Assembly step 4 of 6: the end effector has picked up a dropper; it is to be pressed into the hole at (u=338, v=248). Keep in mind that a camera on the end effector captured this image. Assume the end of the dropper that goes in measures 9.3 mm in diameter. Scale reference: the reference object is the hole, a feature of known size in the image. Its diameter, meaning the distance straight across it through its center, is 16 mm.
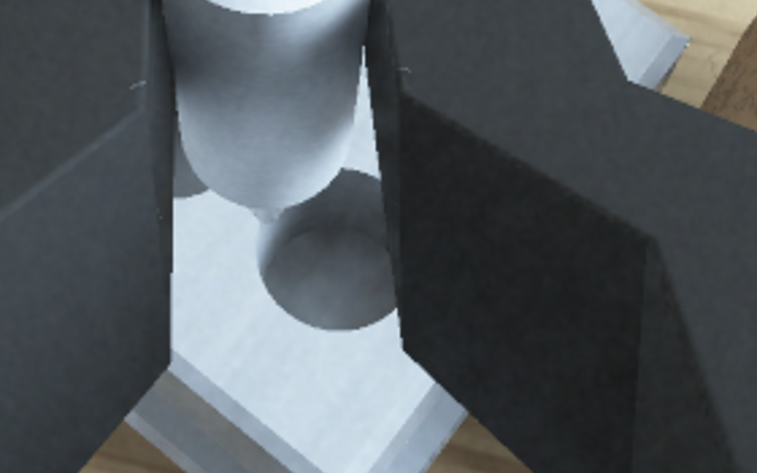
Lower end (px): (266, 213)
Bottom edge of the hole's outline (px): (339, 331)
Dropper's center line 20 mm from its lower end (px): (266, 144)
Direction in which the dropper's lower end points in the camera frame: [0.01, 0.42, 0.91]
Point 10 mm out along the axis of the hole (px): (340, 222)
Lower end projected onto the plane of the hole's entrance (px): (269, 283)
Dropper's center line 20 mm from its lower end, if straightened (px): (263, 144)
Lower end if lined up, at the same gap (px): (345, 173)
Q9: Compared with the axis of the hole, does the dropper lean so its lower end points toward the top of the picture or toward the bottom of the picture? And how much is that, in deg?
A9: 0 degrees
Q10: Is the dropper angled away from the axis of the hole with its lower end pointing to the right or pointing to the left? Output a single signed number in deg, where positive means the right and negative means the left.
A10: -1
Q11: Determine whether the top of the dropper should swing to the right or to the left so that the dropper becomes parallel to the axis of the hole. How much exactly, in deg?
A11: 1 degree left
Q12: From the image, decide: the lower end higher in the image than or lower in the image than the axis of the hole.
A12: Lower
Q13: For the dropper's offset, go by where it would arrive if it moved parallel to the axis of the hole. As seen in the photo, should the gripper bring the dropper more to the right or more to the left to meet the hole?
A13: It should bring it more to the right.
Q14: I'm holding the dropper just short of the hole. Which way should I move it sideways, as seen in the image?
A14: Right.
